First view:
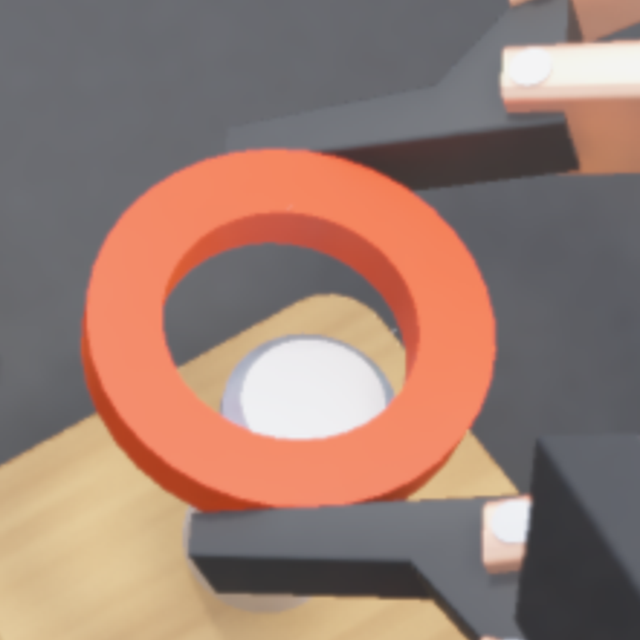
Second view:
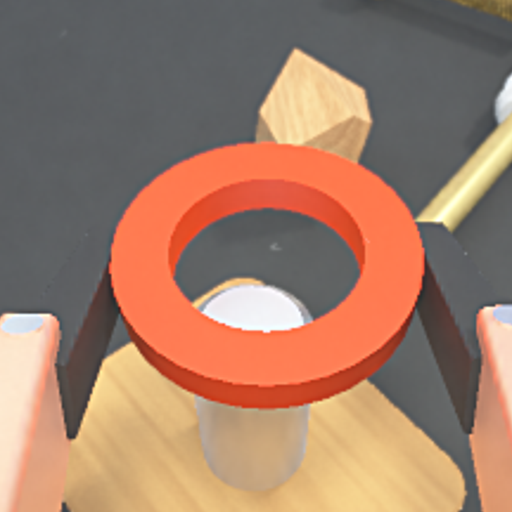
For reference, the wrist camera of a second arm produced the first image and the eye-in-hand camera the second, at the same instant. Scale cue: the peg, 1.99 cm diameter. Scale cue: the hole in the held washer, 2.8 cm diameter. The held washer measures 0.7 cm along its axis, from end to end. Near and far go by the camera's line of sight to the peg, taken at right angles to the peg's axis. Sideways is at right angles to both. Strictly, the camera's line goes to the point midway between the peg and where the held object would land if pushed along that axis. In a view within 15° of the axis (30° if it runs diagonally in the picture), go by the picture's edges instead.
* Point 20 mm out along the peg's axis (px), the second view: x=248, y=242
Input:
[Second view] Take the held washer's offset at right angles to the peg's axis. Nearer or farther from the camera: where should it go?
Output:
nearer
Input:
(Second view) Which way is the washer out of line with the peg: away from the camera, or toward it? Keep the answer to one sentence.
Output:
It is out of line away from the camera.
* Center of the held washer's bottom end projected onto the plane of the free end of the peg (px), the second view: x=267, y=301
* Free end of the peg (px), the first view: x=313, y=402
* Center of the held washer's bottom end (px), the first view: x=279, y=351
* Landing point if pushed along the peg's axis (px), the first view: x=270, y=377
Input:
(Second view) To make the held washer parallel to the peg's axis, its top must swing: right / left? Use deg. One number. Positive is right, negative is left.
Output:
1
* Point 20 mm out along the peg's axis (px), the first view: x=347, y=314
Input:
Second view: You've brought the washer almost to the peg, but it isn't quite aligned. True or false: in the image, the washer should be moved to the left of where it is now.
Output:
True
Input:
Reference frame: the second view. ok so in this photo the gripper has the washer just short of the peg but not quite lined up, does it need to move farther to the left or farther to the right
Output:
farther to the left
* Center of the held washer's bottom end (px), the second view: x=267, y=276
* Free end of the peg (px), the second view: x=250, y=328
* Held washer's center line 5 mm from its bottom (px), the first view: x=287, y=329
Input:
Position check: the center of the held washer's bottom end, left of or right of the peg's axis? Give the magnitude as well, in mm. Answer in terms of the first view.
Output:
Left, 5.5 mm
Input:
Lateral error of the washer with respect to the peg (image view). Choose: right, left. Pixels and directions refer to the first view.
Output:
Left
